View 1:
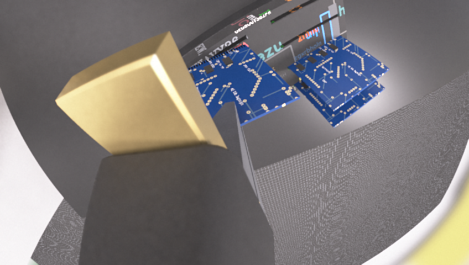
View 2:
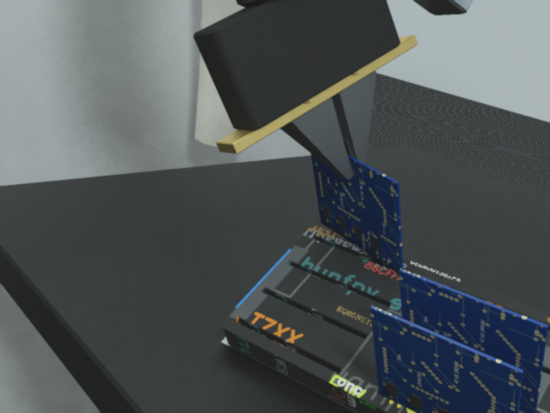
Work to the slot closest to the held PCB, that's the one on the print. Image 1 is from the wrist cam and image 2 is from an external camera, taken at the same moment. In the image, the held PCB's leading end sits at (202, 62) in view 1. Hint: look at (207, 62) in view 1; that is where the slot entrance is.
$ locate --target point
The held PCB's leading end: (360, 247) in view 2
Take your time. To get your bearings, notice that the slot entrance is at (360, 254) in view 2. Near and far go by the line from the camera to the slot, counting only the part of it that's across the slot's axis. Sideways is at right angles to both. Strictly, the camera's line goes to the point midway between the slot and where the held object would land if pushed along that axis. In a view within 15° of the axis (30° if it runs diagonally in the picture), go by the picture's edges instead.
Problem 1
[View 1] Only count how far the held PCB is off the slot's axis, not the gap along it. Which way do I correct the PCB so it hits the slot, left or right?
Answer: right
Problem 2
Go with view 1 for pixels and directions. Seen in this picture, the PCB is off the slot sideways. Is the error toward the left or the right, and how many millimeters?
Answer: Toward the left, 2.9 mm
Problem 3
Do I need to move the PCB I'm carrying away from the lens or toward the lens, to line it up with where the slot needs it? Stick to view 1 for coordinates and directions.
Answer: I need to move it away from the lens.
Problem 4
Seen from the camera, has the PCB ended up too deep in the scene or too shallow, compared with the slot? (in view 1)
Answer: Too shallow
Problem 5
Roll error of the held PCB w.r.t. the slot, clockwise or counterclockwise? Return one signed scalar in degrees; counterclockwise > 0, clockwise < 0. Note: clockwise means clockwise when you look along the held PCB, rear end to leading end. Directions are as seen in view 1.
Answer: -13
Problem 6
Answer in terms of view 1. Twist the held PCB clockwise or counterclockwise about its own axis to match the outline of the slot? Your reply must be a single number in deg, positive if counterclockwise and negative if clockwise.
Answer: +13
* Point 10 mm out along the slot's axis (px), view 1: (210, 68)
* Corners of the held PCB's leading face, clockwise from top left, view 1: (161, 81), (243, 44), (243, 46), (162, 82)
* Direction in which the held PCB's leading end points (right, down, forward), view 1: [-0.37, -0.70, 0.61]
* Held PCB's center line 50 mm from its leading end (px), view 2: (353, 184)
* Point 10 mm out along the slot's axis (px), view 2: (359, 242)
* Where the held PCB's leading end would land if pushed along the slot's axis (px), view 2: (360, 249)
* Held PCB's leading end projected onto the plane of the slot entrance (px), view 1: (202, 61)
